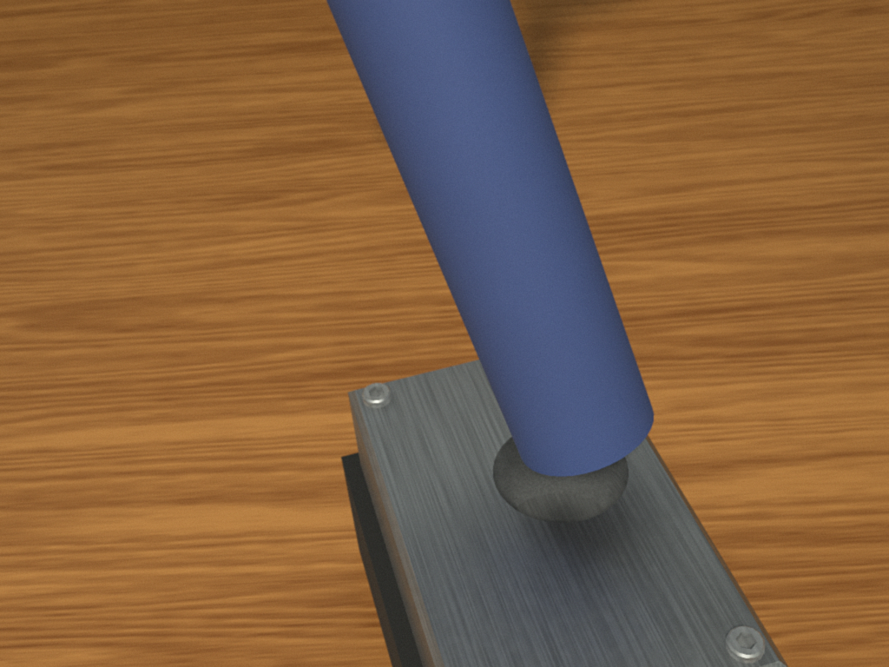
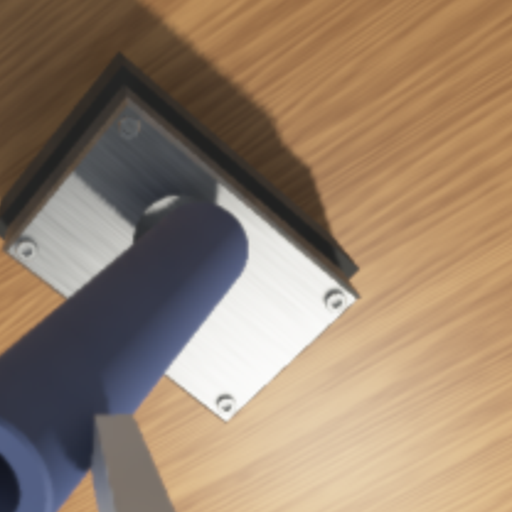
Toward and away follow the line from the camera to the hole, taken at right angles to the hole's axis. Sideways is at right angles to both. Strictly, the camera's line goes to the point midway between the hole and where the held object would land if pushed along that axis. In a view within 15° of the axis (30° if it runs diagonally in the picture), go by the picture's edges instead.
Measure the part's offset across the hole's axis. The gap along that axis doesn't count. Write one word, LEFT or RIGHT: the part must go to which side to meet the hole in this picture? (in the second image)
LEFT
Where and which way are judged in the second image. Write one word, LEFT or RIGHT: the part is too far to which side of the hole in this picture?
RIGHT
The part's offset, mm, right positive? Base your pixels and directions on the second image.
4.9 mm
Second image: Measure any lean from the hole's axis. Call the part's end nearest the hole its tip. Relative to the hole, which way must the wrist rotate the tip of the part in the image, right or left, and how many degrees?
Left, 20 degrees
